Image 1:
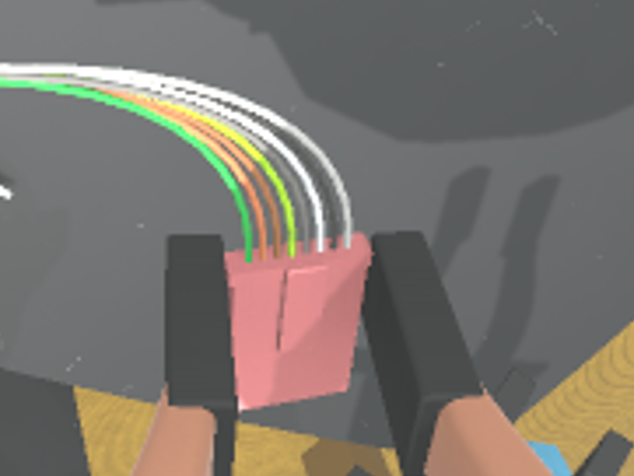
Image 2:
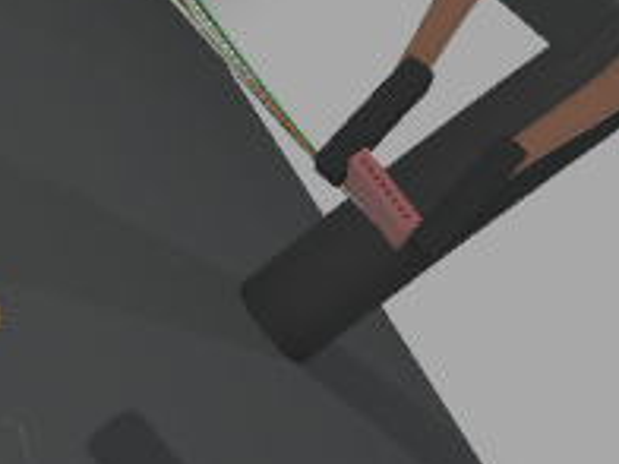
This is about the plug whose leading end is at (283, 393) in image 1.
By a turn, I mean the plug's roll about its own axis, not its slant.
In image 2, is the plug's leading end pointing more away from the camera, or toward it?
toward
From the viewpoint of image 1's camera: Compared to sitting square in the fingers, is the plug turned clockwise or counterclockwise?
counterclockwise
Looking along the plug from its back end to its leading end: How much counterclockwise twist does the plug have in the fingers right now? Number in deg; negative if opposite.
13
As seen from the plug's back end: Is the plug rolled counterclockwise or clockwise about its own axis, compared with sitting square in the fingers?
counterclockwise
